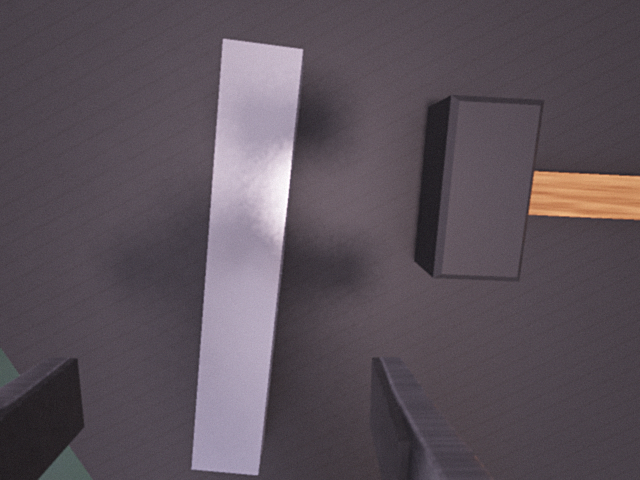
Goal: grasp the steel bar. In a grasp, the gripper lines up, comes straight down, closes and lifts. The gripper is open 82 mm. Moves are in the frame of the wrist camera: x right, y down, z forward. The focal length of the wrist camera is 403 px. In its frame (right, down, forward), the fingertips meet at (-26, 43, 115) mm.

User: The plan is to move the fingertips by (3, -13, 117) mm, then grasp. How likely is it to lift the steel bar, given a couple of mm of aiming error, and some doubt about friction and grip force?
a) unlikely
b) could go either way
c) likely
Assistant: b
